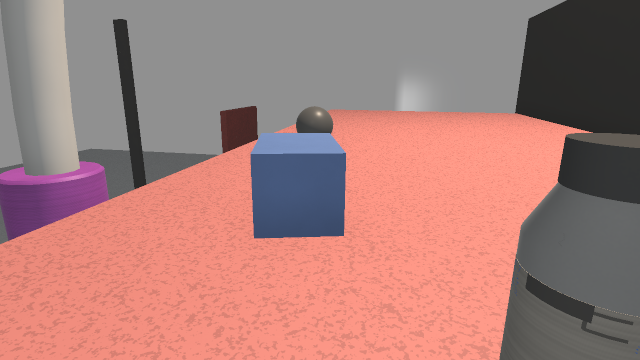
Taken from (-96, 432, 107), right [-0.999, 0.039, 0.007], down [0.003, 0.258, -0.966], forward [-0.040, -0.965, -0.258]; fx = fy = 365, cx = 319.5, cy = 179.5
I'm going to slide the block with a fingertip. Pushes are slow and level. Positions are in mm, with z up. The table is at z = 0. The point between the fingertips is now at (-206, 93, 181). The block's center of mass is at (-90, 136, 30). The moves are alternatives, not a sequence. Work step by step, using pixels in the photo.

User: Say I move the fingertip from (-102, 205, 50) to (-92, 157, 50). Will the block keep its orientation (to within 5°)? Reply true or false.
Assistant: Center of mass: (297, 177)
Path: (314, 175) to (300, 159)
Looking along the push, its line passes 1 mm left of the center of mass.
That leaves almost no lever to turn it.
Answer: true

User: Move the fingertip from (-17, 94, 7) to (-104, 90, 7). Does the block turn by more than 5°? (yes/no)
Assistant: Center of mass: (297, 177)
Path: (222, 190) to (313, 189)
Looking along the push, its line passes 45 mm left of the center of mass.
Pushing on the left turns it clockwise.
Answer: yes

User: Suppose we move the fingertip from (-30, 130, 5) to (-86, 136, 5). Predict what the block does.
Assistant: Center of mass: (297, 177)
Path: (228, 205) to (293, 206)
The line of the push goes through the center of mass.
That leaves almost no lever to turn it.
Answer: It slides along with almost no turn.
